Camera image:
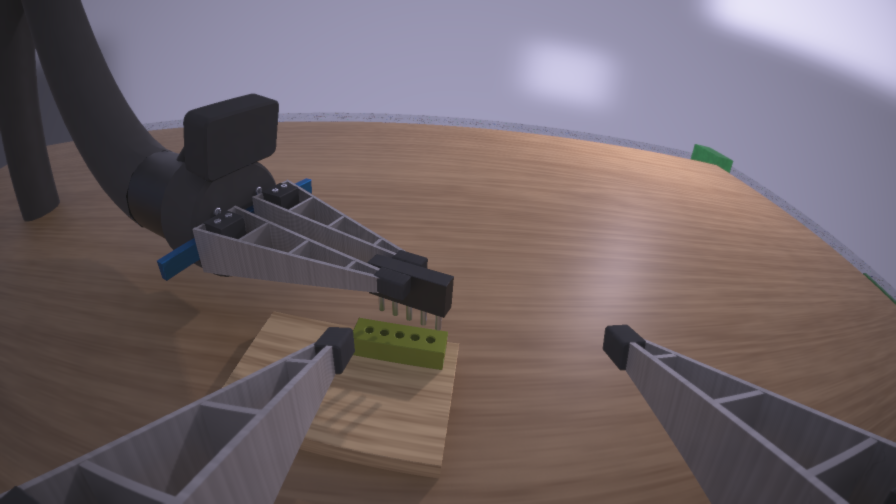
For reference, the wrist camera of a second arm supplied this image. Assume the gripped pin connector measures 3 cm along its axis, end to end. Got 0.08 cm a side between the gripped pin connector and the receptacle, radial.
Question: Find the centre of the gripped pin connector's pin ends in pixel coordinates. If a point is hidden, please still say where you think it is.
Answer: (409, 318)

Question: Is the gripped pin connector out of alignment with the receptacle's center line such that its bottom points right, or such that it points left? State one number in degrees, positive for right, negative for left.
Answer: +1.3

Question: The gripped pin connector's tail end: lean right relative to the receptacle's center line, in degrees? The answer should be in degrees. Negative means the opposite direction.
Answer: -1.3

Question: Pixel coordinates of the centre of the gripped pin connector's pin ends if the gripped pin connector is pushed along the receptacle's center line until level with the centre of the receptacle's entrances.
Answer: (408, 329)

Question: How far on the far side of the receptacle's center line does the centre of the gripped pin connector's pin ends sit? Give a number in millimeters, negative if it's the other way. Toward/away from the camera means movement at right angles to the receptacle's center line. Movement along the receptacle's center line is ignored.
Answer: +4.4

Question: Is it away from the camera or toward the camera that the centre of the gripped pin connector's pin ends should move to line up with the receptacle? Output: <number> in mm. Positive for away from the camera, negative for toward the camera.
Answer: -4.4

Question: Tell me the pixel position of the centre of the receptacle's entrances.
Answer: (399, 334)

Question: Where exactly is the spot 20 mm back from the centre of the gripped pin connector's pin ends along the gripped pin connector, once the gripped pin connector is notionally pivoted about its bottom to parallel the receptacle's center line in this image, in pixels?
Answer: (410, 287)

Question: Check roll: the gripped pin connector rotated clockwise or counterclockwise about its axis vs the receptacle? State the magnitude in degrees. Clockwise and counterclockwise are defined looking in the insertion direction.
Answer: Clockwise, 15.7 degrees

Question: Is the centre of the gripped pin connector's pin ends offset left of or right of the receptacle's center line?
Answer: Right

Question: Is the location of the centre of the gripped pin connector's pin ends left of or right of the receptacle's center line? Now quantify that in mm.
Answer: Right, 4.9 mm

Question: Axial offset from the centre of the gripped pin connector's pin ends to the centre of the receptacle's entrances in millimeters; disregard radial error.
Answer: 7.2 mm

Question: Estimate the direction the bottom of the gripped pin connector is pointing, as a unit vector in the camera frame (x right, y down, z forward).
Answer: [-0.07, 0.85, 0.53]

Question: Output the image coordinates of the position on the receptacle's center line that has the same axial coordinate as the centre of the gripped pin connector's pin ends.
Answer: (399, 324)
